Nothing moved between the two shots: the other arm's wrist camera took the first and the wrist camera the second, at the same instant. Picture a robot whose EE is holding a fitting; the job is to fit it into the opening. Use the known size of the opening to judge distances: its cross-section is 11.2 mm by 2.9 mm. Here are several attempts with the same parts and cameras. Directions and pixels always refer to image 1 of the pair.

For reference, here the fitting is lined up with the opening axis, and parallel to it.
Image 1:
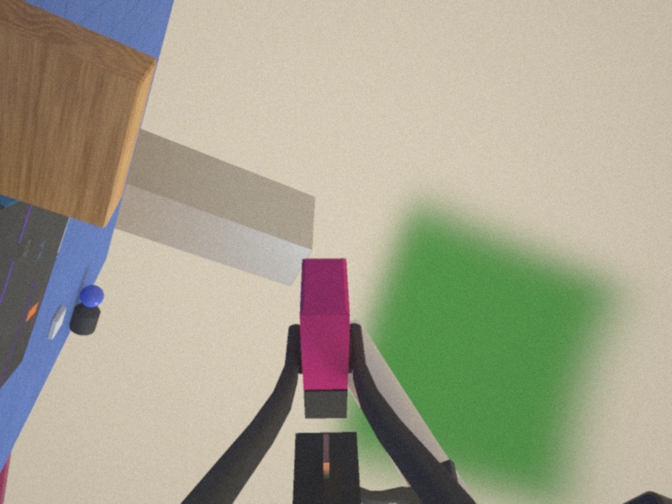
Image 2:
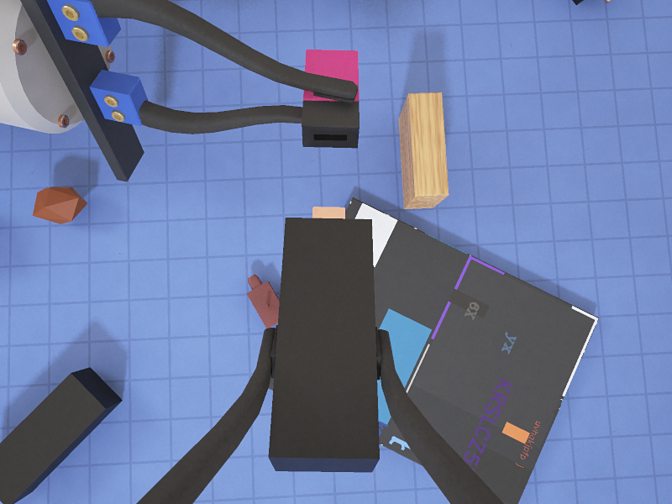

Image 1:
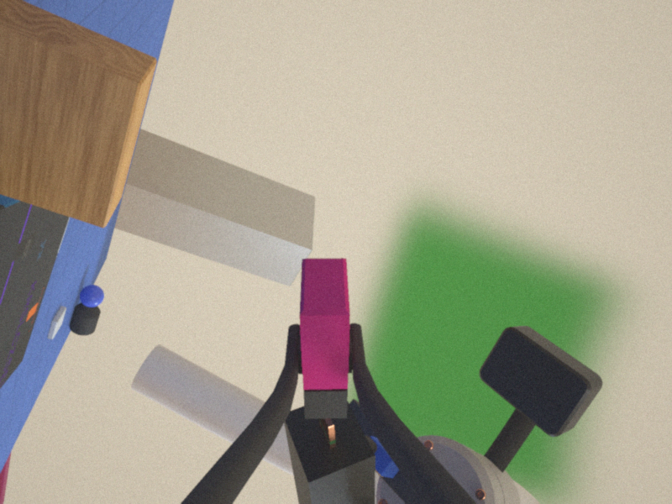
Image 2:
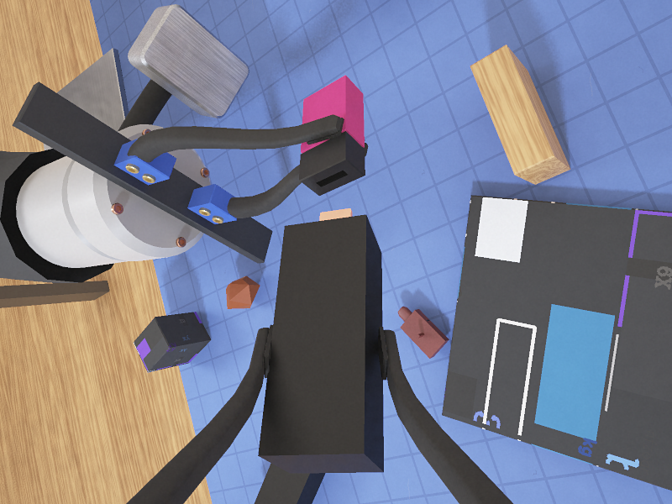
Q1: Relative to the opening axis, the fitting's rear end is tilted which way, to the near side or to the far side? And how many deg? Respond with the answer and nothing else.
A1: 0.0°

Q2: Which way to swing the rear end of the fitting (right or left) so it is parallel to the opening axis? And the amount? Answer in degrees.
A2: left, 2.9°

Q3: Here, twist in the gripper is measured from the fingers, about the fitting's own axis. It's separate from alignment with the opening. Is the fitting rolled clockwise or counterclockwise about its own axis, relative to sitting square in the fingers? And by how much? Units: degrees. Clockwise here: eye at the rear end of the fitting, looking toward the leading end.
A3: counterclockwise, 17.5°

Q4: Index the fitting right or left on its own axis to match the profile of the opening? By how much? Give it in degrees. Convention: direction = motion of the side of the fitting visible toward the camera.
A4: left, 20.7°

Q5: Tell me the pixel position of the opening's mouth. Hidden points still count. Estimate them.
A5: (325, 388)
